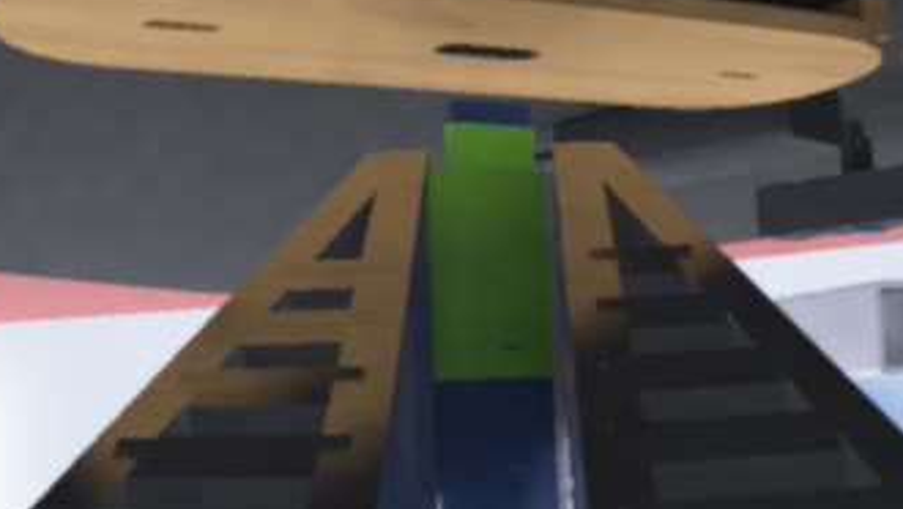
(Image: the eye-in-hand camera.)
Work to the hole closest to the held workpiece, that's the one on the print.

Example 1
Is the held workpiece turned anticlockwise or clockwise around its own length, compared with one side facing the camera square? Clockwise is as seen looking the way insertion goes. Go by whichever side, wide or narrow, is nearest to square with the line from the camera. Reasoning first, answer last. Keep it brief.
Across its tip, its midline runs from [445, 100] to [529, 106]
Square to the camera, that would run from [441, 105] to [535, 101]
So it's rolled about 27° clockwise
Final answer: Clockwise
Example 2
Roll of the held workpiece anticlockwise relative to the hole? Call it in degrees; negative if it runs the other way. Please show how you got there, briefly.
Across its tip, its midline runs from [445, 100] to [529, 106]
Matched to the hole, that would run from [445, 100] to [529, 106]
So it's rolled about 0°
Final answer: 0
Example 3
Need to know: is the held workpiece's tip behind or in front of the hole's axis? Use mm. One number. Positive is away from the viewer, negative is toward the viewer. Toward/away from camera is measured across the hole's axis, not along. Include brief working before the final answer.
Tip at [488, 103], hole at [487, 52]
Gap along the axis ≈ 4.4 mm
Pushed straight in, it lands at [486, 48]
Its miss has a component of 3.8 px toward the viewer
Scale that way ≈ 3.32 px/mm
Offset = 3.8 / 3.32 = 1.1 mm
Final answer: -1.1
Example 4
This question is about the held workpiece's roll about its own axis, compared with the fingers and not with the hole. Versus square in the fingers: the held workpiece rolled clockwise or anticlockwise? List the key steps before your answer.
Across its tip, its midline runs from [445, 100] to [529, 106]
Square in the fingers, that would run from [441, 105] to [535, 101]
So it's rolled about 28° clockwise
Final answer: Clockwise
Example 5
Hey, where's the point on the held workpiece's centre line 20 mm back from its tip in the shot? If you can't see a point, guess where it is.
[499, 361]
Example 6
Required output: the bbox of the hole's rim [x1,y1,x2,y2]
[437, 44, 536, 59]
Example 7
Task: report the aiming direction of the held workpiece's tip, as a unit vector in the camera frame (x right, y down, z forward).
[-0.05, -0.98, 0.21]
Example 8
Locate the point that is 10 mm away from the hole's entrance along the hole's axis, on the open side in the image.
[492, 176]
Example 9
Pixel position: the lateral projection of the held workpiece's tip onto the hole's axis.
[489, 106]
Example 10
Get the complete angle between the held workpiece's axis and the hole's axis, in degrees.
0 degrees
